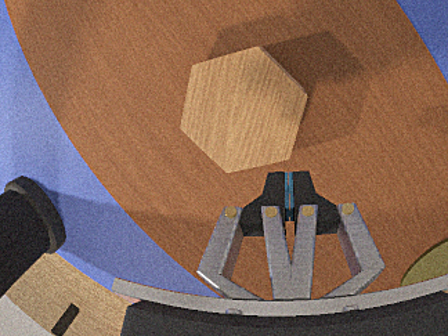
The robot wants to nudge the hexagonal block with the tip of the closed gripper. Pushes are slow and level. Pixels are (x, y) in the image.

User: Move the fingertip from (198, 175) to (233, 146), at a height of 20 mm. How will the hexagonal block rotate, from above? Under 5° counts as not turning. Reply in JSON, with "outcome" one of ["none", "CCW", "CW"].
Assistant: {"outcome": "CCW"}
